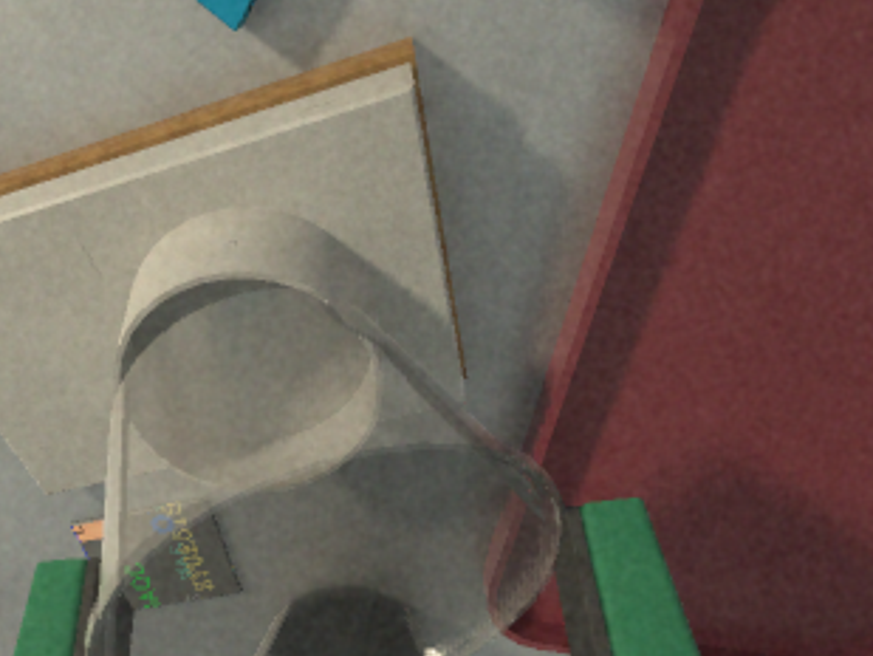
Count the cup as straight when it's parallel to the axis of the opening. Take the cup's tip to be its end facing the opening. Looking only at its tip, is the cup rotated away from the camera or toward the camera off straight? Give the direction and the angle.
Toward the camera, 3.6°
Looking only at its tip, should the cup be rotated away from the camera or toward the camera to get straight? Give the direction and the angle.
Away from the camera, 3.6°
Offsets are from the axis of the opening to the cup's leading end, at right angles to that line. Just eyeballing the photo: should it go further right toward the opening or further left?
It should go further left.
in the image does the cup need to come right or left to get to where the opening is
left
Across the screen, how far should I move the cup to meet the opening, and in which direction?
2.0 mm to the left
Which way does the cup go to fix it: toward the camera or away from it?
Away from the camera, 16.7 mm.
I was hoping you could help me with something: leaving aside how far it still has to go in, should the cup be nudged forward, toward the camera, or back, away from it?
back
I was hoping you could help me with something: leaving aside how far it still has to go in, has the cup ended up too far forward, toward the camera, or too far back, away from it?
forward
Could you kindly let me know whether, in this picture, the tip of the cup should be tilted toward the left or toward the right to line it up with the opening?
The tip should be tilted toward the right.
